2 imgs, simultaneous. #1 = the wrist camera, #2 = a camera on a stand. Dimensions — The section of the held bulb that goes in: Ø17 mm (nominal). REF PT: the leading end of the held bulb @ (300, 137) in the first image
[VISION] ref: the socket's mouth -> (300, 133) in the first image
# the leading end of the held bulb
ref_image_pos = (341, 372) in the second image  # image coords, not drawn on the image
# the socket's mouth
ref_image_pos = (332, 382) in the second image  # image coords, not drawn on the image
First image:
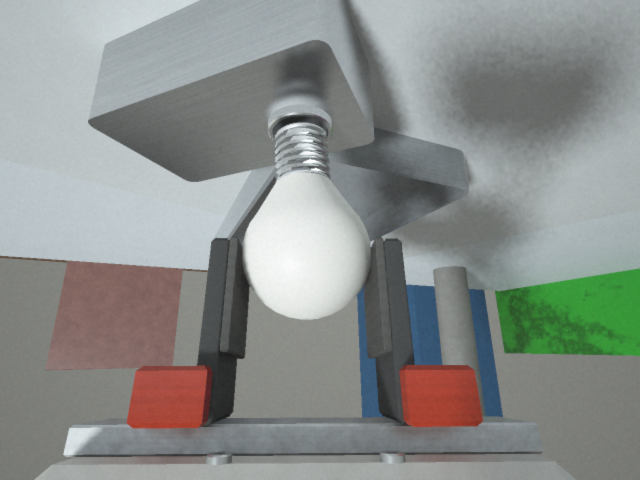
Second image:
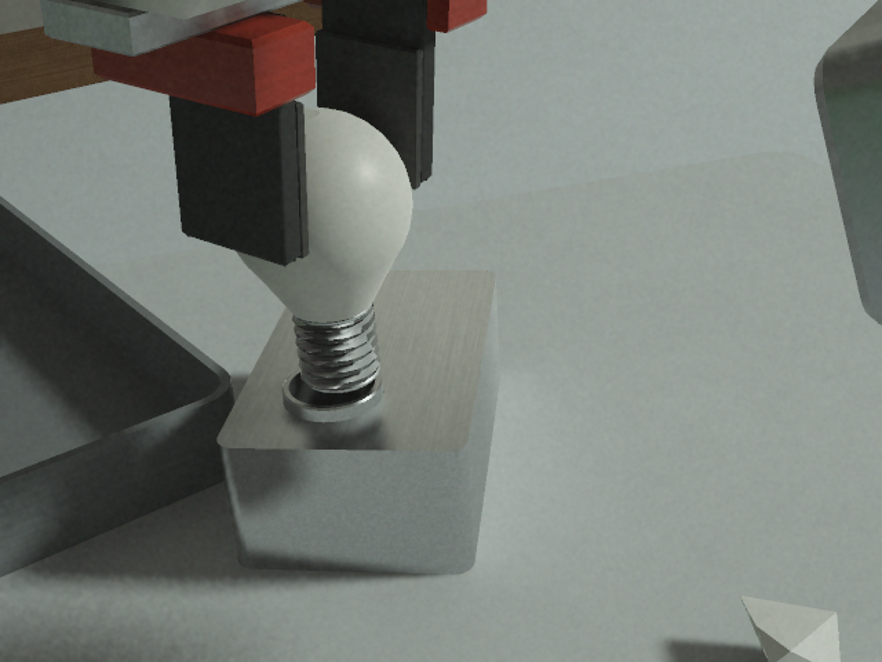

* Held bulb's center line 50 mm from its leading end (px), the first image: (308, 295)
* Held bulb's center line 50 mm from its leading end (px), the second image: (310, 146)
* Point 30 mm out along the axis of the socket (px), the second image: (316, 252)
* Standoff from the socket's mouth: 3.3 mm
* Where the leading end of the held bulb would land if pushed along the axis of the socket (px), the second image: (342, 386)
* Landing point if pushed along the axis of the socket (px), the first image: (301, 128)
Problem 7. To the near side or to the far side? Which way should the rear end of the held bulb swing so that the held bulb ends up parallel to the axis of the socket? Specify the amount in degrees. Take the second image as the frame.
Far side, 3°
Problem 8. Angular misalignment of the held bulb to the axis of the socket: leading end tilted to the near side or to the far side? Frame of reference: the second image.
Far side
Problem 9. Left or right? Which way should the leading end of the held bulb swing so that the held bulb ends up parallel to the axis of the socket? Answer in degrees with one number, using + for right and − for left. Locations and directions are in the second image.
-1
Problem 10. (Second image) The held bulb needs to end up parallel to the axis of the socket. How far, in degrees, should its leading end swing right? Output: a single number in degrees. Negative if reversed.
-1
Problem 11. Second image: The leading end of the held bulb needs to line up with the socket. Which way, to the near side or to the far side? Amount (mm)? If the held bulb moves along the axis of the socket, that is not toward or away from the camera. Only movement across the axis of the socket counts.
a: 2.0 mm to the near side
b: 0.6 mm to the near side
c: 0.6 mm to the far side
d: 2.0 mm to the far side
d
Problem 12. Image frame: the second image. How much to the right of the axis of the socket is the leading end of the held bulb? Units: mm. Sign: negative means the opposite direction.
2.2
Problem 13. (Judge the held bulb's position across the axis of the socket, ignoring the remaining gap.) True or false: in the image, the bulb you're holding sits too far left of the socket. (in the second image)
False
